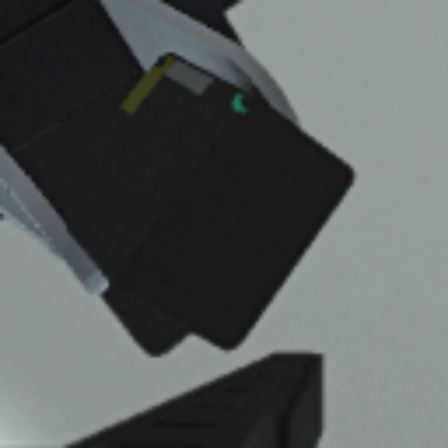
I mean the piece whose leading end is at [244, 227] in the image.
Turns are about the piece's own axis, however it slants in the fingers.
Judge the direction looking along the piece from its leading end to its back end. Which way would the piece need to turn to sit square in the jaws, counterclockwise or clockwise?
clockwise
